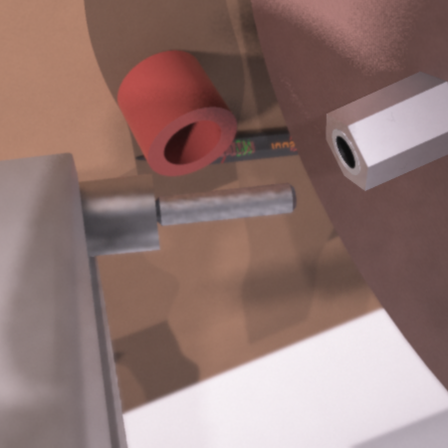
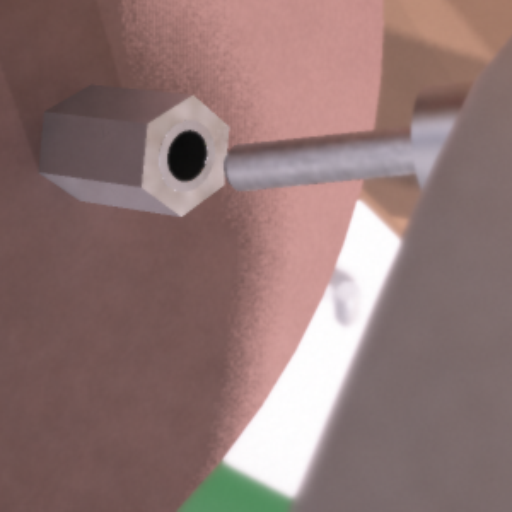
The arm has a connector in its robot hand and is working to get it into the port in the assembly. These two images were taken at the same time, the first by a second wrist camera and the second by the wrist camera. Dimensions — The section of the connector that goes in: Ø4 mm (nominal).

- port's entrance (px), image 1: (345, 152)
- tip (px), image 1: (294, 197)
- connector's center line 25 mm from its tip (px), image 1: (104, 216)
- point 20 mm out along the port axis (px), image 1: (202, 216)
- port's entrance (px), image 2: (187, 155)
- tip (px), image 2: (232, 168)
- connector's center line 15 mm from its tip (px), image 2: (400, 151)
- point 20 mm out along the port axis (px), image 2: (367, 179)
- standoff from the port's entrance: 8.1 mm
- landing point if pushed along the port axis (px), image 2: (162, 159)
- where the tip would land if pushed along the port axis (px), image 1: (352, 171)
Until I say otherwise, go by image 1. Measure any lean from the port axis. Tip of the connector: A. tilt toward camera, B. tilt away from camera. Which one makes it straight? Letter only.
B
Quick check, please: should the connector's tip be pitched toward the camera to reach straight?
No
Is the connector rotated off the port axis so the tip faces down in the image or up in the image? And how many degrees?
down, 18.6°
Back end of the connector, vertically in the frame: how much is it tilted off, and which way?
18.6°, up
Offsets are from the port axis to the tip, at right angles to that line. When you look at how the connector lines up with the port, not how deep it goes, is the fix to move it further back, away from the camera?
No
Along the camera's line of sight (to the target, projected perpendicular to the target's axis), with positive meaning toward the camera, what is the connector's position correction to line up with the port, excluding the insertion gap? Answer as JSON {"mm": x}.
{"mm": 1.2}
